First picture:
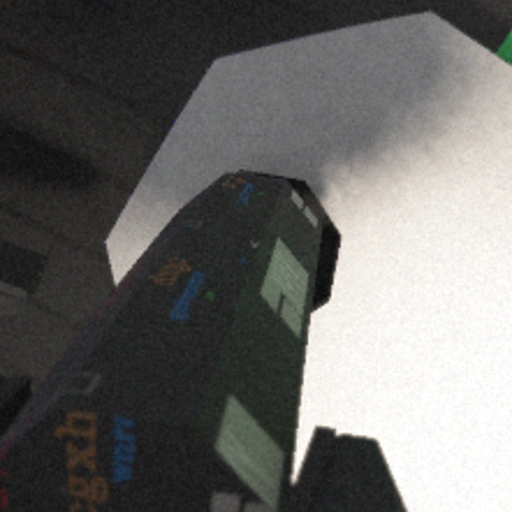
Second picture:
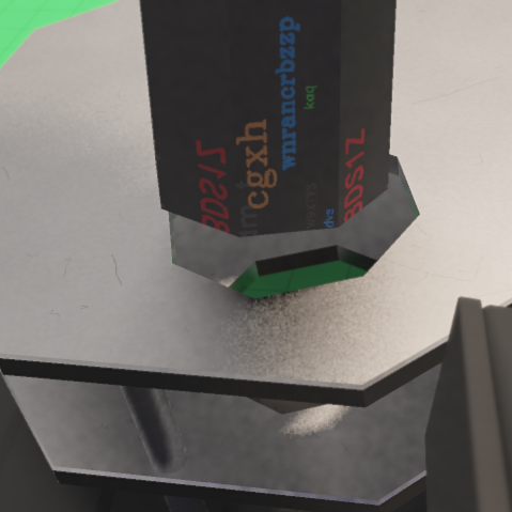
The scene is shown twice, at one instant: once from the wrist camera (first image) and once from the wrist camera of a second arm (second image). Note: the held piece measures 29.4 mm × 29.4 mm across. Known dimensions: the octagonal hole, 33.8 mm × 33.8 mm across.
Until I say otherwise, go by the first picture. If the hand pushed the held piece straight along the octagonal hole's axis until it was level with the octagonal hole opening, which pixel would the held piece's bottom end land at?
(254, 243)
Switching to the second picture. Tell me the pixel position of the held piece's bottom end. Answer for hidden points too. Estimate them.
(270, 176)
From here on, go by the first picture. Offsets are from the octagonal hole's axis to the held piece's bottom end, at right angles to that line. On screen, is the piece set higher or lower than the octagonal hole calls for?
higher
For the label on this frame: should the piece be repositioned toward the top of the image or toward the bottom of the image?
Bottom
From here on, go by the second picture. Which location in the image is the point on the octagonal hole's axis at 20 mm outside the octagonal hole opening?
(268, 83)
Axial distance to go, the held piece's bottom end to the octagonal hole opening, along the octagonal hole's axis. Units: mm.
6.6 mm
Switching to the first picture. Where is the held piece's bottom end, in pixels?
(247, 246)
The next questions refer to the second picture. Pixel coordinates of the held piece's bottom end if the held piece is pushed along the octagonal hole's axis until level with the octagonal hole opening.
(278, 215)
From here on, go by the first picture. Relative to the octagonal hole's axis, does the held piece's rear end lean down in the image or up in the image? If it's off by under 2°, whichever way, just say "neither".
down
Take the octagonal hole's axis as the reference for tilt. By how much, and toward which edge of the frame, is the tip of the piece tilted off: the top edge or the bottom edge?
9.9° toward the top edge
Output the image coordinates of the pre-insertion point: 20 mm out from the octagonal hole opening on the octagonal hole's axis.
(236, 263)
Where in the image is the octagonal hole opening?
(258, 253)
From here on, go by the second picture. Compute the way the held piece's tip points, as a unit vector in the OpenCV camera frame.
[-0.05, 0.84, 0.53]
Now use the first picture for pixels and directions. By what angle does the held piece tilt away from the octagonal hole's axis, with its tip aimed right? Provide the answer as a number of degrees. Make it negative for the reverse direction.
-6.0
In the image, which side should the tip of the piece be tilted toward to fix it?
Right
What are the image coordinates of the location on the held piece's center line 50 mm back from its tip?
(212, 329)
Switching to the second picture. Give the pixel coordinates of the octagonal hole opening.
(291, 207)
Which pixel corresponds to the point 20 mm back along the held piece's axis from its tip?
(266, 32)
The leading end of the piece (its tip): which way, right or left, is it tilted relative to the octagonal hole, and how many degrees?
Left, 8.2°
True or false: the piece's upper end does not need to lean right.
true
